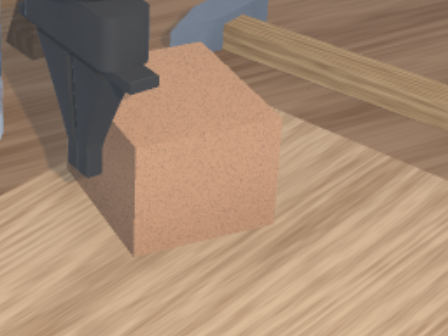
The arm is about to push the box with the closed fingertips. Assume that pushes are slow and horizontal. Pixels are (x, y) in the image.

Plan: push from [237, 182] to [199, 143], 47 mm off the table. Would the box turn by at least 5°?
No
